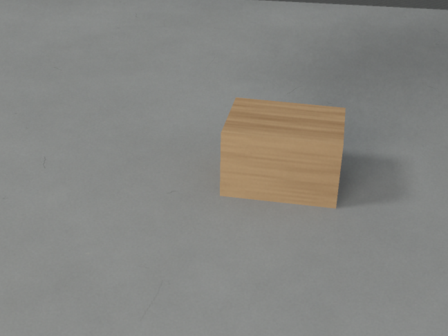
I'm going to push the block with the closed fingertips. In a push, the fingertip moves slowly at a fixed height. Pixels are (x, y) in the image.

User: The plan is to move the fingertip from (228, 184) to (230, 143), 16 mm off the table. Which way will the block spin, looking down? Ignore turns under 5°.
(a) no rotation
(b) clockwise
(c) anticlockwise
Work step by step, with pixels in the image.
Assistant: In the image, it goes mostly up.
The center of mass is at (284, 150). Projected to the push's height, it's at (284, 142).
The push's line passes left of the center of mass.
Pushing up, left of the center of mass, turns it clockwise.
Answer: b
